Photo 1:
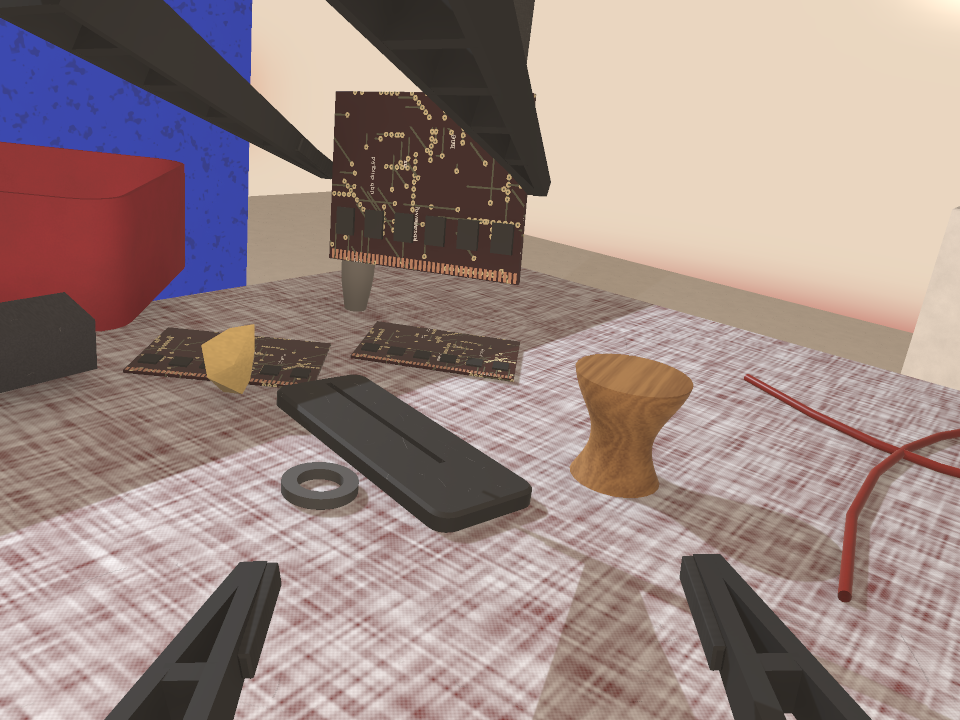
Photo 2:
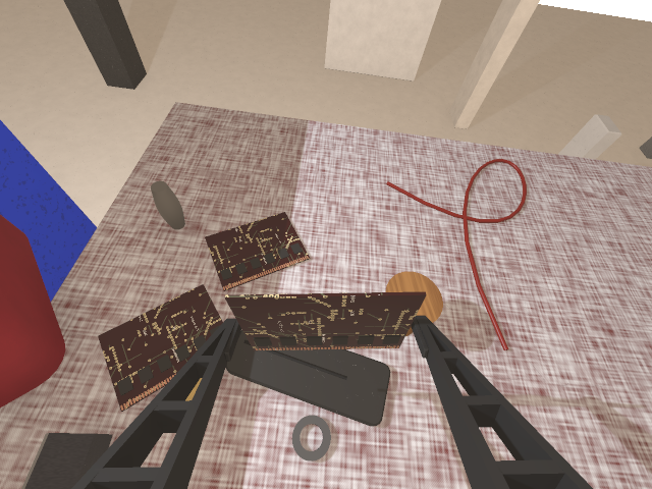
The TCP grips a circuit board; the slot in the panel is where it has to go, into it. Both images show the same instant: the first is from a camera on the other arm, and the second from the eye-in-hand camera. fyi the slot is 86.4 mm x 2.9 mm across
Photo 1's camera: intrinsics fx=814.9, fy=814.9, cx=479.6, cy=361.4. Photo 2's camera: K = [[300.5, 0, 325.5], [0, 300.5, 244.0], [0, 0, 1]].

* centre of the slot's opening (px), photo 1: (380, 419)
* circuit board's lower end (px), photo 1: (417, 270)
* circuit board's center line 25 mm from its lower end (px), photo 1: (422, 202)
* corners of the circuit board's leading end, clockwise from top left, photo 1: (332, 258), (335, 258), (514, 284), (512, 284)
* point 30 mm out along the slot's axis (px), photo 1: (385, 352)
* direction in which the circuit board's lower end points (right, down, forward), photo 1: [-0.08, 0.98, 0.21]
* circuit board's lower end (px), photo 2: (326, 348)
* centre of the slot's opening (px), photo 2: (294, 359)
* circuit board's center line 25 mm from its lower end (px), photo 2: (326, 331)
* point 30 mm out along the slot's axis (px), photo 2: (295, 349)
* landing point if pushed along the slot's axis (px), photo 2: (317, 371)
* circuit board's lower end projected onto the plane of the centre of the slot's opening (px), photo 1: (402, 439)
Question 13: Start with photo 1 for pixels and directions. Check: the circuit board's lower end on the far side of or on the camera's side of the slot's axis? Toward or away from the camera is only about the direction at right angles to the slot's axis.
camera's side
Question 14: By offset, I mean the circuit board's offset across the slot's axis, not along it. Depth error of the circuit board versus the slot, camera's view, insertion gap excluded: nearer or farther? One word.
nearer
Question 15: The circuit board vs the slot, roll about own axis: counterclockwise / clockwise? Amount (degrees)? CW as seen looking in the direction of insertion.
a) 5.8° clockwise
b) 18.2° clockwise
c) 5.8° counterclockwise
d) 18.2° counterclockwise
d
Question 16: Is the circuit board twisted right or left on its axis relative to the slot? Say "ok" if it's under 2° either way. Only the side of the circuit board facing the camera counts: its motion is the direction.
right
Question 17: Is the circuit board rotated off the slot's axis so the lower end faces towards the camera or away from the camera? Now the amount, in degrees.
8.0° towards
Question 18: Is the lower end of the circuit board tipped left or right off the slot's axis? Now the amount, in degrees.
1.7° right
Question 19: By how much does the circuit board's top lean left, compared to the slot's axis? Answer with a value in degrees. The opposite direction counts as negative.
1.7
